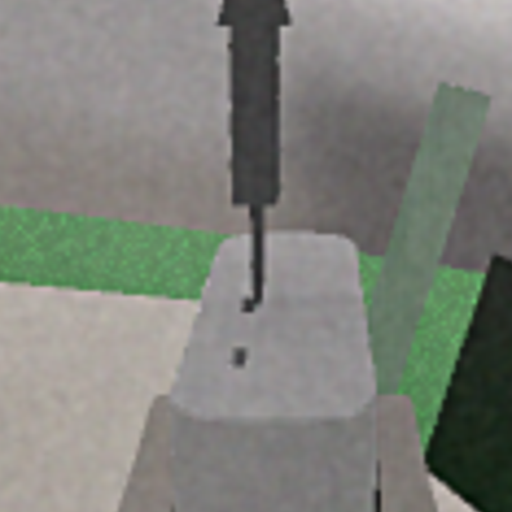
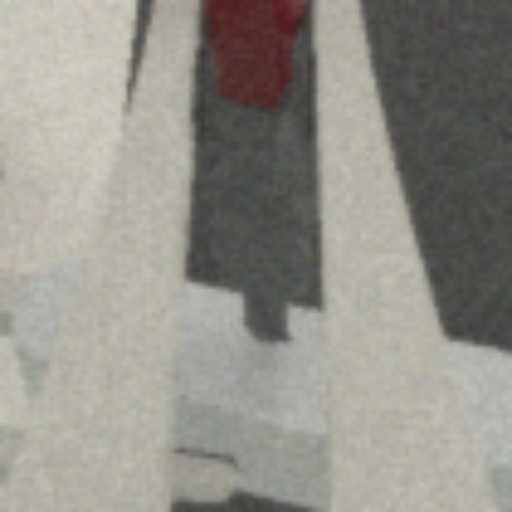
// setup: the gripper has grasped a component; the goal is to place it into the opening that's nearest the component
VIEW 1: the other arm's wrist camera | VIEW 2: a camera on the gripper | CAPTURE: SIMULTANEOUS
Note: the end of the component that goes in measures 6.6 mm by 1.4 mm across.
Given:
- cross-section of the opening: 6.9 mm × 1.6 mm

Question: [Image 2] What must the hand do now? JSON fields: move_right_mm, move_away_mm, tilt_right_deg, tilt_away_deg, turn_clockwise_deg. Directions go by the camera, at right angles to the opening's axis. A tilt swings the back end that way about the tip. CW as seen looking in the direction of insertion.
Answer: {"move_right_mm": 0.5, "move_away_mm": 1.3, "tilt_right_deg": 0, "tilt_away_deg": 0, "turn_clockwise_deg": -1}
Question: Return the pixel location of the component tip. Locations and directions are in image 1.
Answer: (258, 302)
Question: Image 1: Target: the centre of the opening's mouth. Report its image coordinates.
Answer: (248, 303)
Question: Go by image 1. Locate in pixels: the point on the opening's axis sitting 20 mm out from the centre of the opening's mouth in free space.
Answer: (246, 160)
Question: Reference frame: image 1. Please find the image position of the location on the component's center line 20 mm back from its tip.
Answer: (256, 159)
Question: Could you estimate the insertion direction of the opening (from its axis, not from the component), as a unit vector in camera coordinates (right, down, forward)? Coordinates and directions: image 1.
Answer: [0.00, 0.92, 0.39]
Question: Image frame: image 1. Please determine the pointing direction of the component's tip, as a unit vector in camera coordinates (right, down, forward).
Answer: [0.00, 0.92, 0.39]
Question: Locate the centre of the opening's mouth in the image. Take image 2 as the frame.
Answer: (269, 334)
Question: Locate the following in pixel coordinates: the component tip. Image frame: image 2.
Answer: (266, 340)
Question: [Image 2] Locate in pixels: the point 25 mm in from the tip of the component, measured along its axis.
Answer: (261, 231)
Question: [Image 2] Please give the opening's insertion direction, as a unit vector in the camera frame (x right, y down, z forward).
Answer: [0.02, 0.80, 0.60]
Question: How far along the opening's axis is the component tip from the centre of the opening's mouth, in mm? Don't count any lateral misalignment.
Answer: 0 mm
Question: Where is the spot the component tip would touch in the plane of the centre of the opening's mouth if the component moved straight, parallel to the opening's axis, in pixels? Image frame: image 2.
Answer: (266, 340)
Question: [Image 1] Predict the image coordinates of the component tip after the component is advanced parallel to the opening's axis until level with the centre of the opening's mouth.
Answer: (258, 303)
